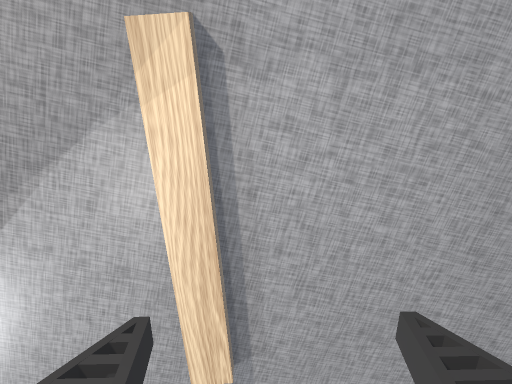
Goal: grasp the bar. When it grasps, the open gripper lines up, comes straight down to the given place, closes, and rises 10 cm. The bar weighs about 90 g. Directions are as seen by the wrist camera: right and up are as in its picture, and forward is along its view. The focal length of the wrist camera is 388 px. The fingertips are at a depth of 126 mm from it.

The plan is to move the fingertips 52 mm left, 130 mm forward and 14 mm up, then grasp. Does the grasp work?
Yes.

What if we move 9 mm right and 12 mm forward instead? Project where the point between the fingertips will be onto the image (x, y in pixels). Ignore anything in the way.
[299, 315]

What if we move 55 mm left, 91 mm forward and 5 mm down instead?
[168, 279]

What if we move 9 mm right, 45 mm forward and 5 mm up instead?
[290, 280]
